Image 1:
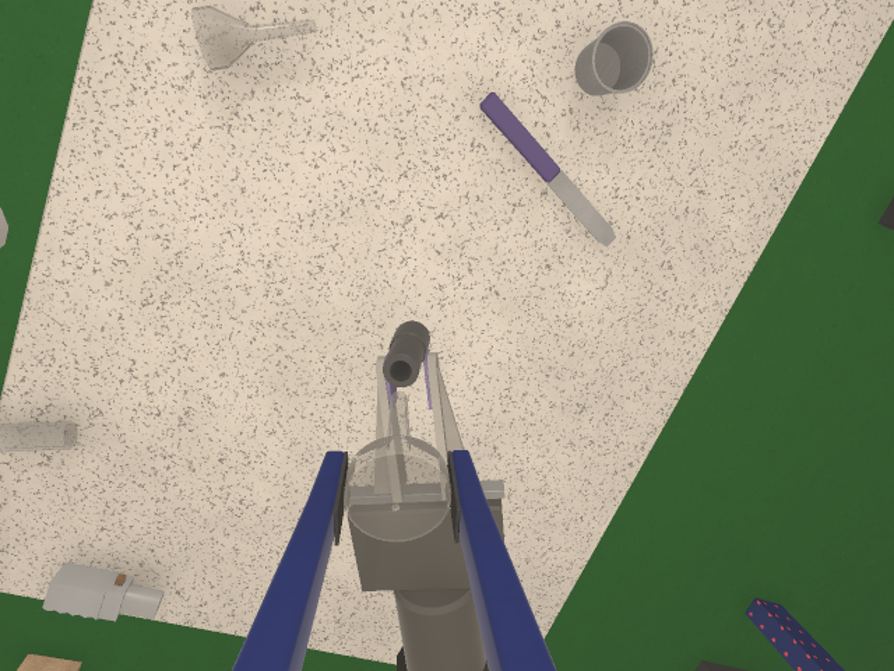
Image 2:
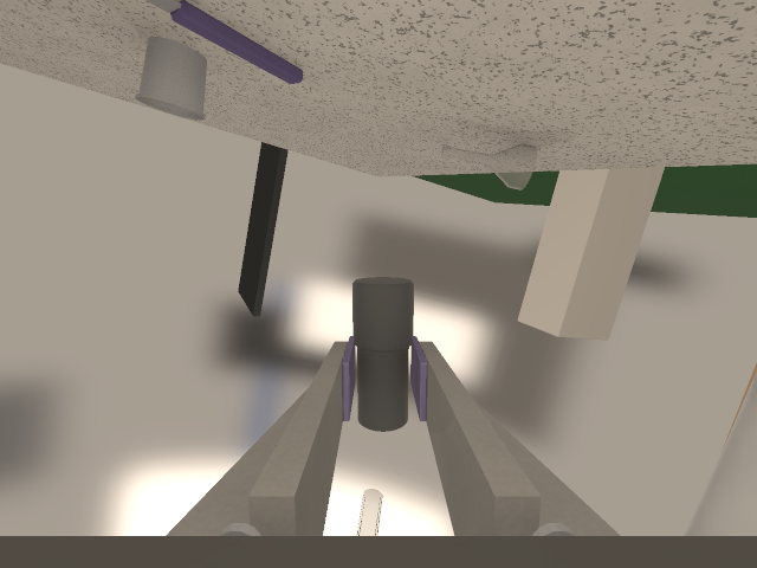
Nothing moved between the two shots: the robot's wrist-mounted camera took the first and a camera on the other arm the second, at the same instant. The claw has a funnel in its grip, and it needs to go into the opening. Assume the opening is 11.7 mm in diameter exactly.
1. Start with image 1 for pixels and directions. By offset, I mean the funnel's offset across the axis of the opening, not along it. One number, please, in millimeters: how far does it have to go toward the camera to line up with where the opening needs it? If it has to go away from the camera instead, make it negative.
-1.2 mm

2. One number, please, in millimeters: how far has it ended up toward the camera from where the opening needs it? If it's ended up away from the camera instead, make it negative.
+1.2 mm

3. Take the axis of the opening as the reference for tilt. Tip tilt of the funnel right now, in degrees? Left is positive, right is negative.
+8°

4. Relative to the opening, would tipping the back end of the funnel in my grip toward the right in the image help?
No

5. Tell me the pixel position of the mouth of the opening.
(400, 371)

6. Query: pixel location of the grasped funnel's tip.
(399, 398)

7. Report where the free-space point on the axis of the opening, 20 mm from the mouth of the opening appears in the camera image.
(394, 387)

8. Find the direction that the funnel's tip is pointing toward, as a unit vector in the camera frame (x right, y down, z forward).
[-0.08, -0.34, 0.94]

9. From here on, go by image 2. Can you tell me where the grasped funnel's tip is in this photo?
(373, 494)

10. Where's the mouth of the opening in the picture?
(382, 418)

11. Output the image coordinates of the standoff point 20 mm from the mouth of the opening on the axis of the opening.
(382, 467)

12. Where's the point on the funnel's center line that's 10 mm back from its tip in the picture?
(369, 518)

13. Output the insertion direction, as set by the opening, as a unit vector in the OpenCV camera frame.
[0.00, -0.99, -0.15]

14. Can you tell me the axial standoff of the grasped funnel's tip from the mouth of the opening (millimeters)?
31.2 mm

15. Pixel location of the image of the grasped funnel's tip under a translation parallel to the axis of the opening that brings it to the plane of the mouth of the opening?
(372, 419)

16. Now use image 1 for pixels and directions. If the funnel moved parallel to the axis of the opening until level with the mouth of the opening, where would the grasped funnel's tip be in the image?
(407, 371)

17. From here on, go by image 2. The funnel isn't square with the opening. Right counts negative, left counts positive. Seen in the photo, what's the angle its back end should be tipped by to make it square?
-8°

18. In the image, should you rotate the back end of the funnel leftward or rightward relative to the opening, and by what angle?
Rightward, 8°

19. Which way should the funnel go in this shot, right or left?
It should go right.

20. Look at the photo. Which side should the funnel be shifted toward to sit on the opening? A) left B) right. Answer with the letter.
B
